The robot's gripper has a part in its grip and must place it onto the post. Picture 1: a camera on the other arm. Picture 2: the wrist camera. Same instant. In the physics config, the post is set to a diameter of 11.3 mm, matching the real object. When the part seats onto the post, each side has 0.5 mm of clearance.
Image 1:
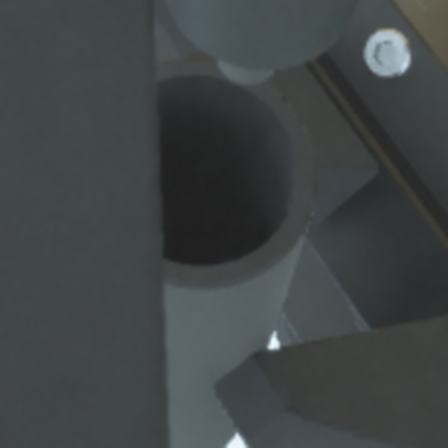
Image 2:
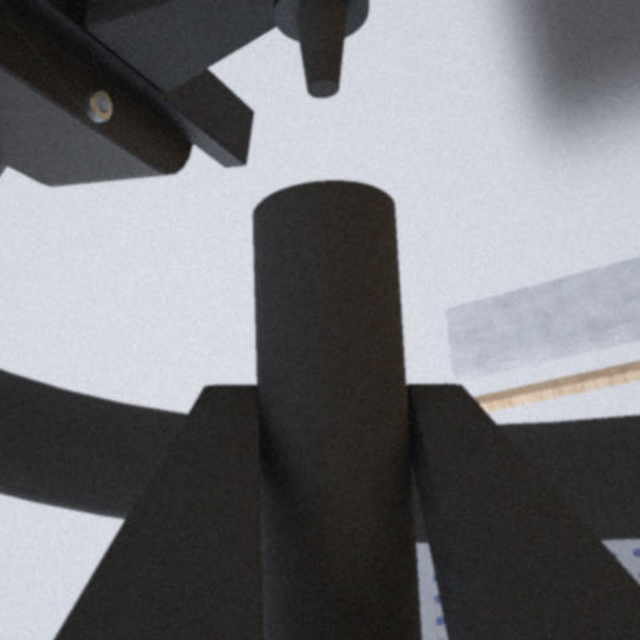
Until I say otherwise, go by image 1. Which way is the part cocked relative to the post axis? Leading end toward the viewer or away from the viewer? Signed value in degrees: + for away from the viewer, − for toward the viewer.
-1

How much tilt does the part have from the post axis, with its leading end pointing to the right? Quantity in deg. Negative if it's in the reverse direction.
+1

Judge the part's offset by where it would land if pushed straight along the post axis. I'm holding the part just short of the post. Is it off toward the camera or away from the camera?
It's off toward the camera.
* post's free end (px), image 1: [246, 57]
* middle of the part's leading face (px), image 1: [197, 167]
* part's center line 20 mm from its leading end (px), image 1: [180, 274]
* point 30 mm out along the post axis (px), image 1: [215, 248]
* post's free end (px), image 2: [323, 89]
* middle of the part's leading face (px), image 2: [323, 210]
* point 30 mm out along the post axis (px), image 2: [330, 369]
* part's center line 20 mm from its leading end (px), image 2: [331, 397]
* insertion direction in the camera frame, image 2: [0.00, -0.98, 0.18]
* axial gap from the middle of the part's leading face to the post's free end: 12.3 mm
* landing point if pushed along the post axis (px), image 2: [320, 103]
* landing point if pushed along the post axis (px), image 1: [208, 79]
